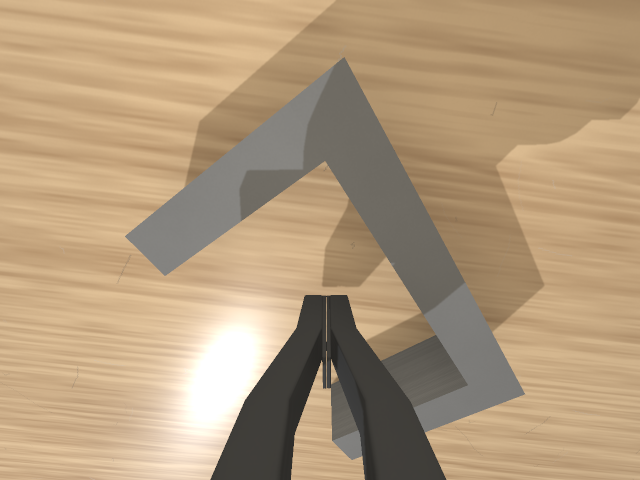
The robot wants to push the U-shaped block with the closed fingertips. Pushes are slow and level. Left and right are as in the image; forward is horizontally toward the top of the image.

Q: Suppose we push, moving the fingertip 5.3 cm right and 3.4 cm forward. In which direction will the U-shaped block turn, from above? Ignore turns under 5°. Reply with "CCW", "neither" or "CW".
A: neither
